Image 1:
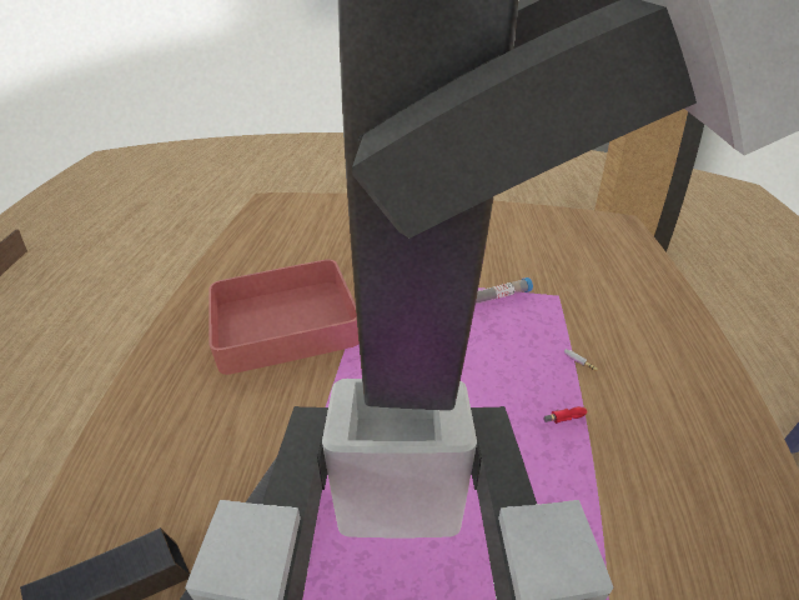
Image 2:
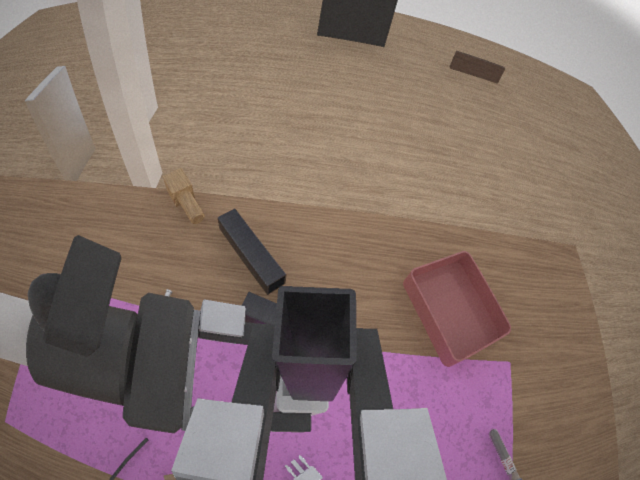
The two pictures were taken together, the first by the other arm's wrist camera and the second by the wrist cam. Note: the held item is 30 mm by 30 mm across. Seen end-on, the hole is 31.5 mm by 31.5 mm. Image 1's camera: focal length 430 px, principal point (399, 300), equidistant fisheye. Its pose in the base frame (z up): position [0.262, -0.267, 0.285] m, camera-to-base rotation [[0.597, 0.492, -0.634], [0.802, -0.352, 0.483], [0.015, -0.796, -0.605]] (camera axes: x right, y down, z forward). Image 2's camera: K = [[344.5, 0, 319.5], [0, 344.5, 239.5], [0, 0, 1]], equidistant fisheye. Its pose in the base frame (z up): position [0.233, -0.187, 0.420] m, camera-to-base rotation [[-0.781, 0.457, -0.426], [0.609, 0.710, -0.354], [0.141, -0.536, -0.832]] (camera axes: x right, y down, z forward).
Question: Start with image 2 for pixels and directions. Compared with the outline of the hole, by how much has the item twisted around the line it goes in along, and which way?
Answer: Clockwise, 3.3°.

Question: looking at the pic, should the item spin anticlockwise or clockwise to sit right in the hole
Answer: anticlockwise

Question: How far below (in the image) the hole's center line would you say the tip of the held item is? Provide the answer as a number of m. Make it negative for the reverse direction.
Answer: 0.006

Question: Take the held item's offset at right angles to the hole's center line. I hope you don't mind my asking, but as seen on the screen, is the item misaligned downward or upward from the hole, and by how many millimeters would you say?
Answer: Downward, 6 mm

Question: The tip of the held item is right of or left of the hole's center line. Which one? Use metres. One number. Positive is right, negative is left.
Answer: 0.003

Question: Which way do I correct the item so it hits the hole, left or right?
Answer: left

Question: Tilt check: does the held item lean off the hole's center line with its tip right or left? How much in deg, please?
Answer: 15.9° right

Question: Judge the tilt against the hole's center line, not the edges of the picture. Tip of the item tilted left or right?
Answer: Right
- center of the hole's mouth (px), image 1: (395, 409)
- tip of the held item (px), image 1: (411, 372)
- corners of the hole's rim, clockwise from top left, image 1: (355, 381), (435, 382), (442, 440), (347, 440)
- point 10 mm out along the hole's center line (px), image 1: (395, 388)
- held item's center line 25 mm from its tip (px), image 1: (413, 323)
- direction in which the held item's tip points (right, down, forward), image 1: [-0.01, 0.72, 0.69]
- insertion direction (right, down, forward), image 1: [0.00, 0.88, 0.47]
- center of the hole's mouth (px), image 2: (303, 376)
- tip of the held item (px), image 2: (313, 380)
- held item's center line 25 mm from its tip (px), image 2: (313, 374)
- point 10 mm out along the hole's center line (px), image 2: (307, 373)
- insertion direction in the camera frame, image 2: [-0.30, 0.53, 0.79]
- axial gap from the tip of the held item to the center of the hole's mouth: 0.014 m
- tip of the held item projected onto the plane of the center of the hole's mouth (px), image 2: (307, 383)
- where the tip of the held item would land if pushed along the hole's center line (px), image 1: (410, 403)
